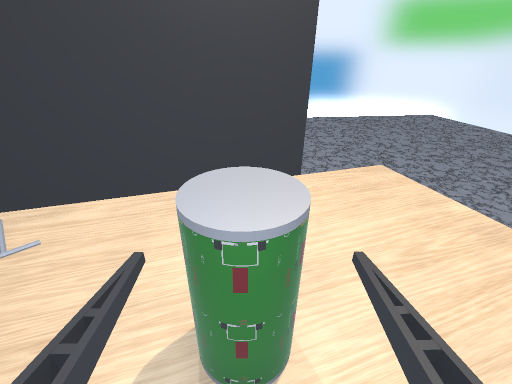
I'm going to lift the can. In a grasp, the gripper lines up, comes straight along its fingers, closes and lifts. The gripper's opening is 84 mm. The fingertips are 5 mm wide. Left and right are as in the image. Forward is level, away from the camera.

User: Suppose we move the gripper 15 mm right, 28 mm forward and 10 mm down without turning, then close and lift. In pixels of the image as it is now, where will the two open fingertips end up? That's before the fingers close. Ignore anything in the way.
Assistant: (197, 234) and (358, 234)

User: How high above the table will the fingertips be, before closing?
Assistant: 100 mm

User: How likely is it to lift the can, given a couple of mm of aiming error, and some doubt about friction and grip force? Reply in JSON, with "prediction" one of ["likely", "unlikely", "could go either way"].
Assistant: {"prediction": "unlikely"}
